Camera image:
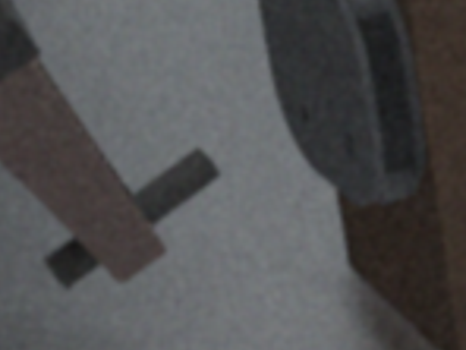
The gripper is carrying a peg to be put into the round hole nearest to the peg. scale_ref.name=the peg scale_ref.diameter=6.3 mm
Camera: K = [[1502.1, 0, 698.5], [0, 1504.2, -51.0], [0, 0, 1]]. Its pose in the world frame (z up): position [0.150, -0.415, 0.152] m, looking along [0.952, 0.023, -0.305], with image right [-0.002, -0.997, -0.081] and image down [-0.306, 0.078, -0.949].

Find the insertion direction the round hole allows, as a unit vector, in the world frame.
[0.58, -0.82, 0.00]
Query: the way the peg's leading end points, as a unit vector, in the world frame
[0.66, -0.69, 0.29]
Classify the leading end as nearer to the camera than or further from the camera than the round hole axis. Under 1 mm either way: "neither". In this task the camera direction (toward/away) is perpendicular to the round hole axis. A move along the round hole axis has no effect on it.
further
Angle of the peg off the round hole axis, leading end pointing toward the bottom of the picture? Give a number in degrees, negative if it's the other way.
-19
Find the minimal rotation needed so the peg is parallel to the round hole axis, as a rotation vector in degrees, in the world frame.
[14, 10, -8]
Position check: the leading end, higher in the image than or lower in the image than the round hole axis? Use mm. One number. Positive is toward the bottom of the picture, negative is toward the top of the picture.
-5.1
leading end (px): (208, 162)
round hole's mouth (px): (349, 147)
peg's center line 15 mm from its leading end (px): (131, 218)
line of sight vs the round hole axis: 72 degrees
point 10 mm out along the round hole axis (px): (294, 165)
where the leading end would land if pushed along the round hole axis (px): (336, 121)
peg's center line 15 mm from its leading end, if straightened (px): (117, 191)
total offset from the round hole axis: 5.6 mm
